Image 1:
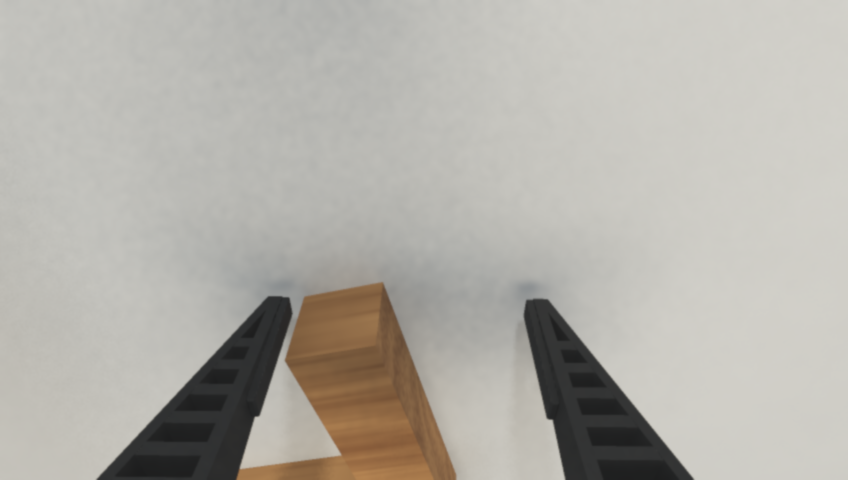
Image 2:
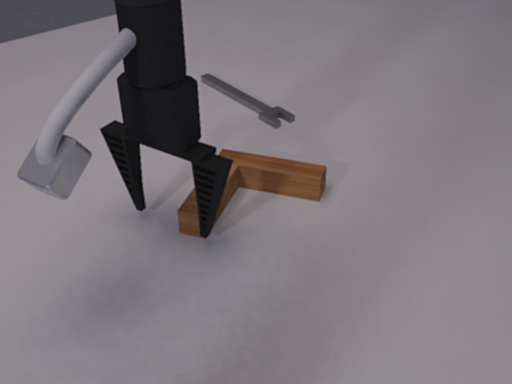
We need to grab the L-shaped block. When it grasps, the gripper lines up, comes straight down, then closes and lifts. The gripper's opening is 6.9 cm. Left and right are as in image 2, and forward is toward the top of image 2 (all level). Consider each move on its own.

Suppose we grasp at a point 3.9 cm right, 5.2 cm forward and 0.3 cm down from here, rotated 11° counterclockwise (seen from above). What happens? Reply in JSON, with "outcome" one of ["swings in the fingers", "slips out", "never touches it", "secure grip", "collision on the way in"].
{"outcome": "secure grip"}

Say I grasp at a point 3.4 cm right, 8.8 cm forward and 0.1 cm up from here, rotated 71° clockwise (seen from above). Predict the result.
A finger hits the L-shaped block on the way in.

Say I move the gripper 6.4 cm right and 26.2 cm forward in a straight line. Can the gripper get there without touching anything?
No.

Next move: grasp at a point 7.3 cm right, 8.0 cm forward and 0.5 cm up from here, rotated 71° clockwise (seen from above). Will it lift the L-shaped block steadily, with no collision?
Yes.

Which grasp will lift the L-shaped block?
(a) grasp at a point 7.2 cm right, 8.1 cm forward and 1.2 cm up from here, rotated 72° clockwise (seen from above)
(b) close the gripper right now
(a)

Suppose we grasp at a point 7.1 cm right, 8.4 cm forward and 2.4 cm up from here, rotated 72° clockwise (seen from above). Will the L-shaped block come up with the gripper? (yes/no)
no

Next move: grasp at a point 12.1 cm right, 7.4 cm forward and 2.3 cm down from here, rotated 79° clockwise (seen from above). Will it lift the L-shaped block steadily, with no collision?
No
